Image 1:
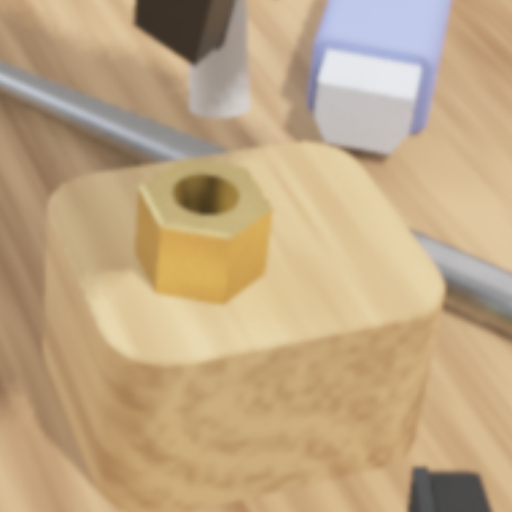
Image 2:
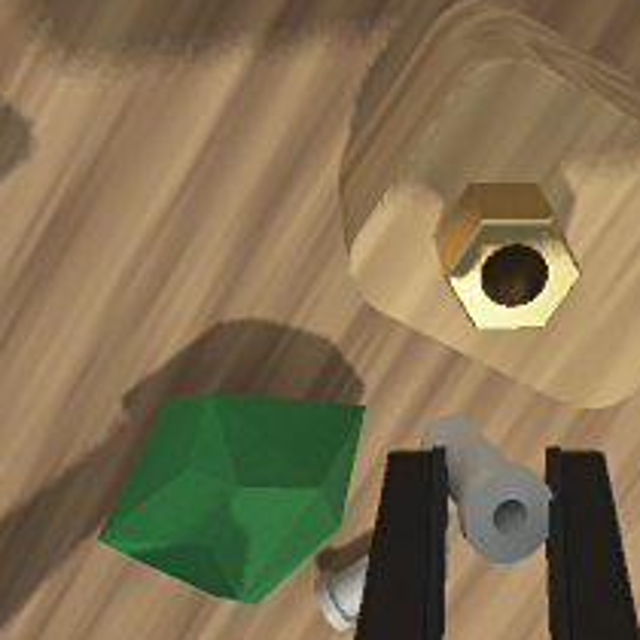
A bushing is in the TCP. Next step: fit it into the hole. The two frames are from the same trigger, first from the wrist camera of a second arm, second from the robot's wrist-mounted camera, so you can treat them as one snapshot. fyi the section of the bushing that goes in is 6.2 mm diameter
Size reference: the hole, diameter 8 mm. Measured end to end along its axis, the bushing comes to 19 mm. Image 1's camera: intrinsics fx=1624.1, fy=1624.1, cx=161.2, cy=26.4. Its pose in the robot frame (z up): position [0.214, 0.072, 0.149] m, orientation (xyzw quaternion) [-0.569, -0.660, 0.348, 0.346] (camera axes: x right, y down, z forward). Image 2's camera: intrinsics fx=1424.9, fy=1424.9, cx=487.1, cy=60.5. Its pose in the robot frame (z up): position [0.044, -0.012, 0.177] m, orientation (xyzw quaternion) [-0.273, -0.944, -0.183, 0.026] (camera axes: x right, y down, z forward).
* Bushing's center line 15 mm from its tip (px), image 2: (495, 498)
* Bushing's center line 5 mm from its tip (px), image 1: (218, 61)
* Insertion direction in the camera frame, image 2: [-0.15, -0.33, 0.93]
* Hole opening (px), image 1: (205, 194)
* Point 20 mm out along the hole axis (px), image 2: (547, 370)
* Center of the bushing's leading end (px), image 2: (449, 444)
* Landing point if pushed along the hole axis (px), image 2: (427, 338)
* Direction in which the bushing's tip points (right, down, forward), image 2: [-0.30, -0.07, 0.95]

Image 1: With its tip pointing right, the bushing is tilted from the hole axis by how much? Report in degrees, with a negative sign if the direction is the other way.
7
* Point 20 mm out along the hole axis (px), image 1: (219, 49)
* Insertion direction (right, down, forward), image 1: [-0.06, 0.85, 0.52]
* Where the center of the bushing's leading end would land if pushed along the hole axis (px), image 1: (205, 262)
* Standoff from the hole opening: 20.6 mm
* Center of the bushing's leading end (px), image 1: (220, 107)

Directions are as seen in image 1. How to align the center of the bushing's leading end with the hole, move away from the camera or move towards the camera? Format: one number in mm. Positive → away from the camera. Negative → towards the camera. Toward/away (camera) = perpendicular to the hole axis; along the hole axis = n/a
12.3
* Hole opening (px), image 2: (514, 276)

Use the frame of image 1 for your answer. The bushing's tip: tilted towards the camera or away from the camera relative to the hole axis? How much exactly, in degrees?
Towards, 16 degrees

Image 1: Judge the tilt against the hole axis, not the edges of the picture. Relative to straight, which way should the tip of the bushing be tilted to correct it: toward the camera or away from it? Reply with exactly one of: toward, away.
away

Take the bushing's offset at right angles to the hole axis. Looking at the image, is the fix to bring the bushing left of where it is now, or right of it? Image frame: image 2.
The fix is to bring it right.

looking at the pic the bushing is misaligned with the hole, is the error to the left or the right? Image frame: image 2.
to the left
